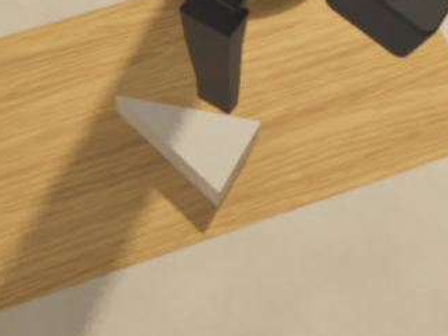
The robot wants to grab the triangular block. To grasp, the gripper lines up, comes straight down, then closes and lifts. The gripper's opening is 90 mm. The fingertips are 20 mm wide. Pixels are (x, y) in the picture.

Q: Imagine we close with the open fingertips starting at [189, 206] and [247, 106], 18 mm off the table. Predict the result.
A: It's held firmly, and lifts cleanly.
